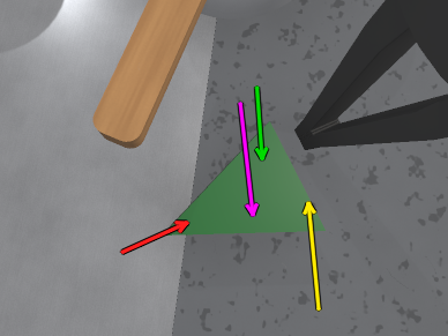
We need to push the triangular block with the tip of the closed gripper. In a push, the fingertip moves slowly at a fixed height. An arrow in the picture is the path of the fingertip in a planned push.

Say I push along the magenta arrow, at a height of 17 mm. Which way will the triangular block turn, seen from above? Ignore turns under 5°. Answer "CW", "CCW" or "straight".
CW
